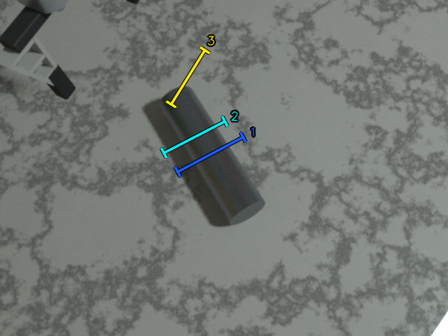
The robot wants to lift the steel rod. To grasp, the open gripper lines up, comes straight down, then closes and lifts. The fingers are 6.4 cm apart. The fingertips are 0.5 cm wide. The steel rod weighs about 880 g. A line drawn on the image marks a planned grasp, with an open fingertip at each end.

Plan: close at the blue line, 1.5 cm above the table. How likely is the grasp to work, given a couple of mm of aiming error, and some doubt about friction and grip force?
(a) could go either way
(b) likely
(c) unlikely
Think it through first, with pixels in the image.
Open fingertips: (177, 171) and (243, 137)
Way in: clear.
The fingers overlap it by 1.9 cm from their tips.
Width at the pads: 3.3 cm
Once gripped, the pads press on it head-on.
Weight: about 880 g
Center of mass: (210, 153), 0.1 cm horizontally from the middle of where it's gripped
The pads can hold that.
Answer: b
